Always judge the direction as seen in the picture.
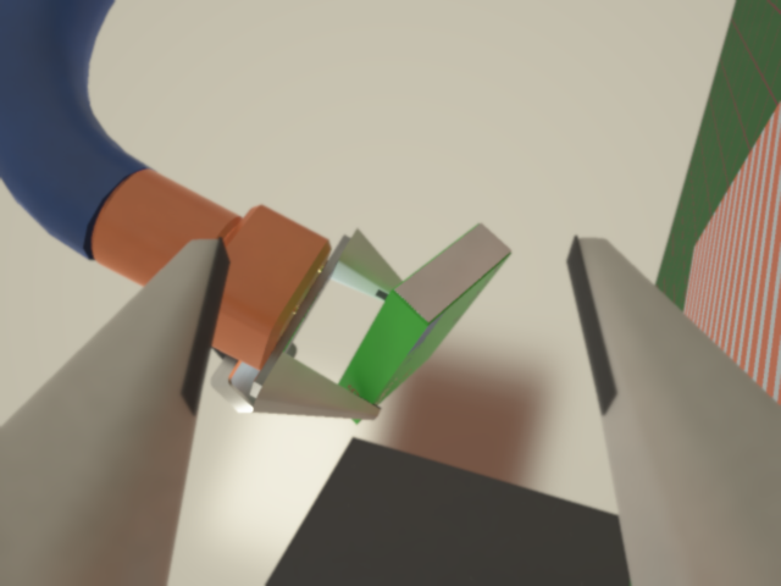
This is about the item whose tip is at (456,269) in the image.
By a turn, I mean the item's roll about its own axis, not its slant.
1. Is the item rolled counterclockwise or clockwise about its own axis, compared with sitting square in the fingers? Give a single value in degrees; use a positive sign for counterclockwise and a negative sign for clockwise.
-21
